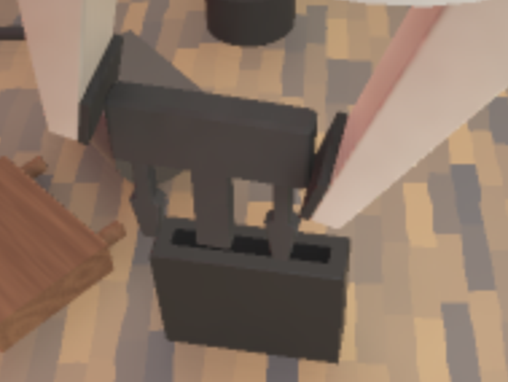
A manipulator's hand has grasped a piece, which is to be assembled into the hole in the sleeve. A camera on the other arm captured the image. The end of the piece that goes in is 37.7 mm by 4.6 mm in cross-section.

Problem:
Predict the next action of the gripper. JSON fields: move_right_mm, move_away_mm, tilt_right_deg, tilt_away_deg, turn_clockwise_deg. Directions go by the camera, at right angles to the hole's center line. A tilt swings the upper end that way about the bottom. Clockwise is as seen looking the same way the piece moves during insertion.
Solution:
{"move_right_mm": 7.7, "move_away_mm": 6.8, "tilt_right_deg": -2, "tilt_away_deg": 1, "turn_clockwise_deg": -3}
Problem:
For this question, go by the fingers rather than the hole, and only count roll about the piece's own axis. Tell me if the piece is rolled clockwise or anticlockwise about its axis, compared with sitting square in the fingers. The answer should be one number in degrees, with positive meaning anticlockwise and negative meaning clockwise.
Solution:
-2
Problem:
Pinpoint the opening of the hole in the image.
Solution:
[250, 245]
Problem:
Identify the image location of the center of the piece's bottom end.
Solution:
[216, 240]
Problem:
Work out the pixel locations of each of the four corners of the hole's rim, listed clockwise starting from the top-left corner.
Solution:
[175, 228], [331, 247], [328, 263], [169, 244]
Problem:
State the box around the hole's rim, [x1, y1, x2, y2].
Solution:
[169, 228, 331, 263]
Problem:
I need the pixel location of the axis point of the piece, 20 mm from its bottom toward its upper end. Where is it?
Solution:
[212, 176]
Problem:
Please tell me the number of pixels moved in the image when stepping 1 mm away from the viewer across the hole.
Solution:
3.1
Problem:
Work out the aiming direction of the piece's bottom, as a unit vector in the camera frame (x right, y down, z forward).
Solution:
[-0.07, 0.60, 0.80]
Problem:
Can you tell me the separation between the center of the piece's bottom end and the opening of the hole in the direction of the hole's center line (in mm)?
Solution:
10.2
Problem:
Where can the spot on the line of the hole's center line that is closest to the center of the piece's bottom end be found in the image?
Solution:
[248, 215]
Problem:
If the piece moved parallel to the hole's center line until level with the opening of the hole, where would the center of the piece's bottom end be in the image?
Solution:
[219, 270]
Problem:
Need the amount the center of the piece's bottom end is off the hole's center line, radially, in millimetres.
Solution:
10.3
